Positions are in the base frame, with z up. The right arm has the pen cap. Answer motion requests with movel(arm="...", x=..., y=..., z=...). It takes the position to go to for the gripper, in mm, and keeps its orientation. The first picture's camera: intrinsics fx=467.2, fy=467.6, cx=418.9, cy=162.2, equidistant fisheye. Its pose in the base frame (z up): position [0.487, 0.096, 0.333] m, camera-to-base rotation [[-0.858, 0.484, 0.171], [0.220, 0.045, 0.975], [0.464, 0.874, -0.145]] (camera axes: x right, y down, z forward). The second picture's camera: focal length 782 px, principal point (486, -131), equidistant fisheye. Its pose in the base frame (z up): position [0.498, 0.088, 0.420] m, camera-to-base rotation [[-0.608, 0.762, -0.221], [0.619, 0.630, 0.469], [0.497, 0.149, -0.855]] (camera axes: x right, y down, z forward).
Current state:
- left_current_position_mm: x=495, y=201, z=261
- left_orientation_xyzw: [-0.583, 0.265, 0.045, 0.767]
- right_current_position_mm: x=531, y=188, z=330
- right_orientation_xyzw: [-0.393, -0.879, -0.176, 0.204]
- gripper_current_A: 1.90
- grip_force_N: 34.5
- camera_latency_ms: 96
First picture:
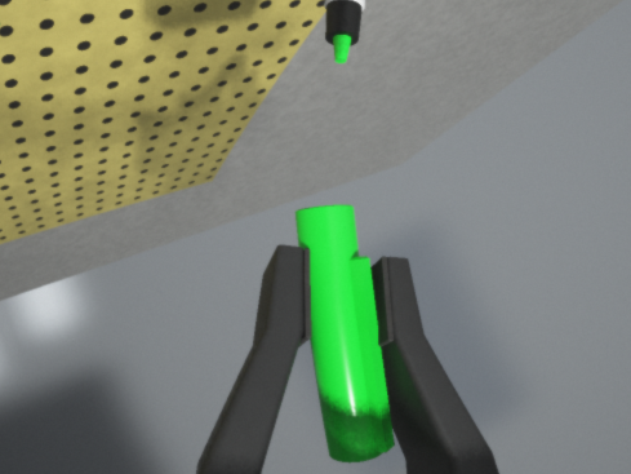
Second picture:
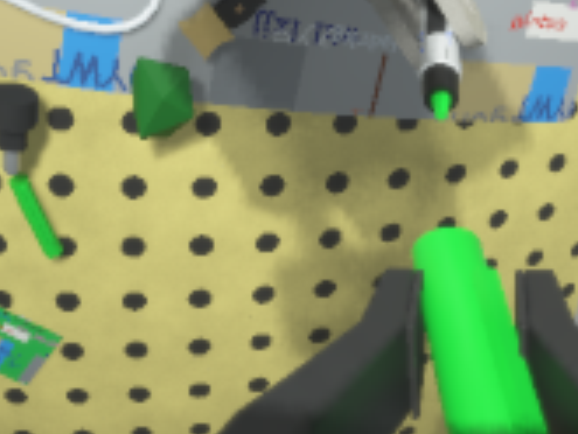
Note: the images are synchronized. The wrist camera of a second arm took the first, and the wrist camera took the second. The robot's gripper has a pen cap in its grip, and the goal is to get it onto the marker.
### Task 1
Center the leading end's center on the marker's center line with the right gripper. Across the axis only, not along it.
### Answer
movel(arm="right", x=526, y=183, z=331)
